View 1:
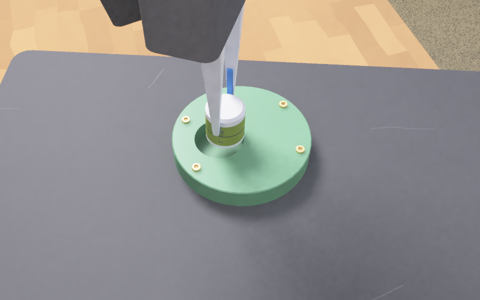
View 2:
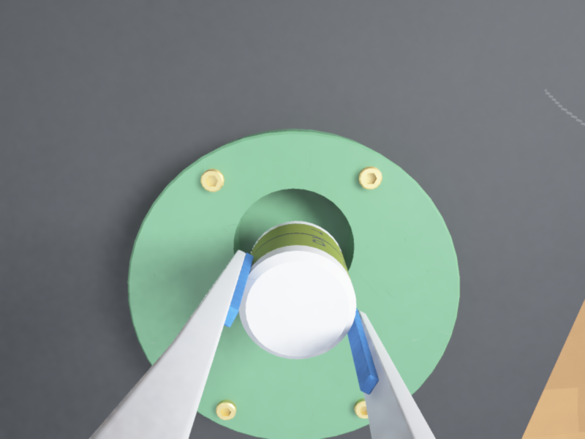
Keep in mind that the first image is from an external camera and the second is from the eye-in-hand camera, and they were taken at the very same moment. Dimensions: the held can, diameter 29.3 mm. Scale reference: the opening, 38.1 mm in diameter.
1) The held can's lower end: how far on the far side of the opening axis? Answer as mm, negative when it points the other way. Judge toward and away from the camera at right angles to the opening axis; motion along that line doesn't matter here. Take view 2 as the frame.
5
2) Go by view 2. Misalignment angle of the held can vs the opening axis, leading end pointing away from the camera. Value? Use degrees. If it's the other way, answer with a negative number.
-1
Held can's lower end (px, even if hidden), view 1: (225, 135)
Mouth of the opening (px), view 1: (219, 138)
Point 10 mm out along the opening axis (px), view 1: (219, 130)
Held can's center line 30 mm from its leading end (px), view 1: (225, 108)
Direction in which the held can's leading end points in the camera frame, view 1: [-0.03, 0.63, 0.78]
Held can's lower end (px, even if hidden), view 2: (296, 264)
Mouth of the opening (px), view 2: (293, 248)
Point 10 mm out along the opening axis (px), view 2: (293, 258)
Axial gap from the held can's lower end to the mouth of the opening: 2 mm
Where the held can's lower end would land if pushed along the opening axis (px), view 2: (296, 262)
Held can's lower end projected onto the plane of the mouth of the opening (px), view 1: (225, 136)
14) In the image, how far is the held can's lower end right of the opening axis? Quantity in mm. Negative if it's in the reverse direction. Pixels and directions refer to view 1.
5
